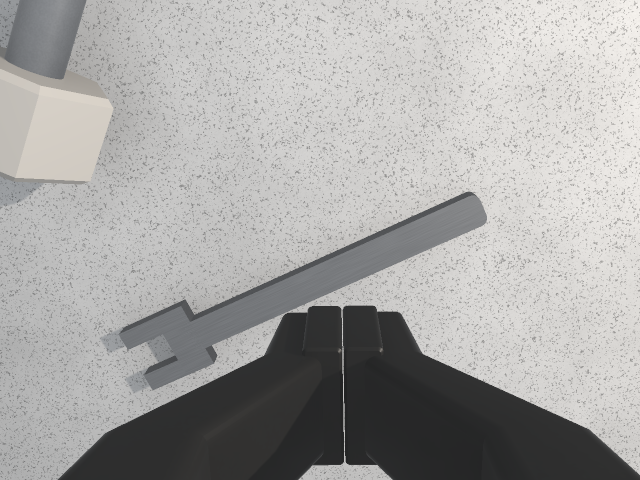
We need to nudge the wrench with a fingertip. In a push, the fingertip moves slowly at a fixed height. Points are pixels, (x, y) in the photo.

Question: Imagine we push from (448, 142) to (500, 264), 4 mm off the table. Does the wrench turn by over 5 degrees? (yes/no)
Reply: yes
